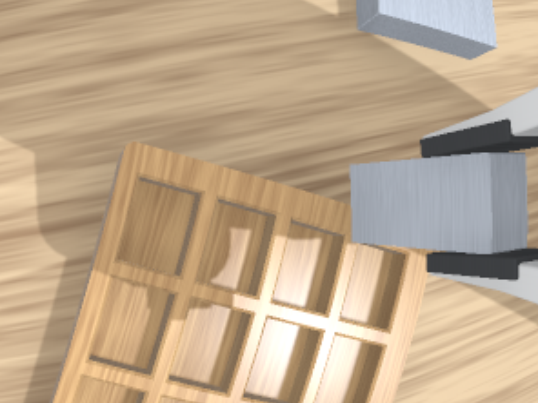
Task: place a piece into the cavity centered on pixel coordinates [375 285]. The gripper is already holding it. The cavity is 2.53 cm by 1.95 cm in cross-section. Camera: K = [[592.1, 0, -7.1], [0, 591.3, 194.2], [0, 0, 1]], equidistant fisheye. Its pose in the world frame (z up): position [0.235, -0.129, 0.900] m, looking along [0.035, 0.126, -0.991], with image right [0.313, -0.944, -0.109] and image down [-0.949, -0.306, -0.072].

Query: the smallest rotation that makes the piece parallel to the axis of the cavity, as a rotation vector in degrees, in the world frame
[-12, 0, 0]
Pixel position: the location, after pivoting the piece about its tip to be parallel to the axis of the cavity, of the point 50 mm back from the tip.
(467, 189)
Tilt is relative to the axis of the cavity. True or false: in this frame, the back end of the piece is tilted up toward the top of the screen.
False
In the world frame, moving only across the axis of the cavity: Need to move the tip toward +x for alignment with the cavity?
No
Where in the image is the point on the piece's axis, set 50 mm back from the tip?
(493, 202)
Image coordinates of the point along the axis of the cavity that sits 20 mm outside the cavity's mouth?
(408, 290)
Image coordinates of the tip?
(370, 202)
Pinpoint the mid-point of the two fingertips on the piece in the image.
(454, 203)
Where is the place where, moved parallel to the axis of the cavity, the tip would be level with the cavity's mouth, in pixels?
(365, 203)
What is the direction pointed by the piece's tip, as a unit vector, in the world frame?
[-0.01, 0.21, -0.98]
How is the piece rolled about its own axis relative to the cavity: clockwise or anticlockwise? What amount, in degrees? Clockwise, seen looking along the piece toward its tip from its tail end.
Anticlockwise, 18°
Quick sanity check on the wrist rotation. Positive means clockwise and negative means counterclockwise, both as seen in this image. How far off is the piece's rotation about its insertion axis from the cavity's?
-18°
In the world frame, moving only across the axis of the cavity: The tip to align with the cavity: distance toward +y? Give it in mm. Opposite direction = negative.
-12.0
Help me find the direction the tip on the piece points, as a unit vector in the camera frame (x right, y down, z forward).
[-0.10, 0.01, 1.00]
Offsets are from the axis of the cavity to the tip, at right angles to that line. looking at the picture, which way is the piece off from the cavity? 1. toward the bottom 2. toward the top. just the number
2
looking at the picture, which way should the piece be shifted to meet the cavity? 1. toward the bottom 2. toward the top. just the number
1
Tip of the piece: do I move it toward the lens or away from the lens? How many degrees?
Away from the lens, 12°
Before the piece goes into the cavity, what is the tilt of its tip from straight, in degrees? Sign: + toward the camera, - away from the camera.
+12°
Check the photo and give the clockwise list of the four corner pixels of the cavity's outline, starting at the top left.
(360, 239), (407, 254), (389, 330), (341, 318)
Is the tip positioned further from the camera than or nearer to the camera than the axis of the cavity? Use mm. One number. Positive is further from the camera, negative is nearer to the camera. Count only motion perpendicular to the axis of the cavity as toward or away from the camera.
-5.0
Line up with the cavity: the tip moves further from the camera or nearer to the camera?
Further
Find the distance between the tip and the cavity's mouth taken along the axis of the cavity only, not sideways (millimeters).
3.6 mm
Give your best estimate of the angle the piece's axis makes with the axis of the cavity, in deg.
12°
